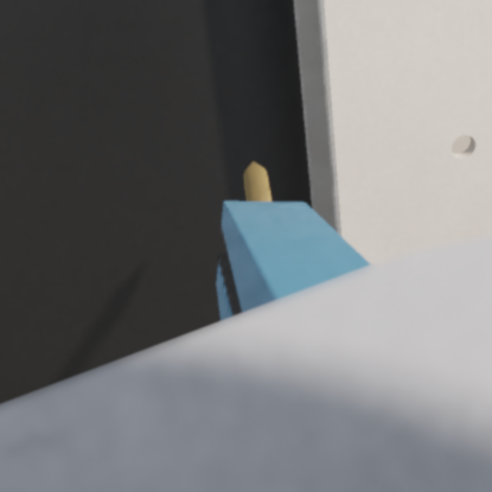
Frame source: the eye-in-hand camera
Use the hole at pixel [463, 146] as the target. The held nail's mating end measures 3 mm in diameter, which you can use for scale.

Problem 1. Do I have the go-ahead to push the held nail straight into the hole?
Not yet. Swing the held nail's rear end 8° right, pivoting on its tip. Shift the held nail 29 mm right and 1 mm toward the top of the picture. Then slide it straight in.
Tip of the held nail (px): [253, 163]
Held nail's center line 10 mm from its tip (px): [257, 193]
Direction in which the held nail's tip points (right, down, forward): [0.07, -0.44, 0.89]
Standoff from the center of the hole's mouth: 3 mm
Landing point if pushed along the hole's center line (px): [249, 155]
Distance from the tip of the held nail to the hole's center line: 29 mm
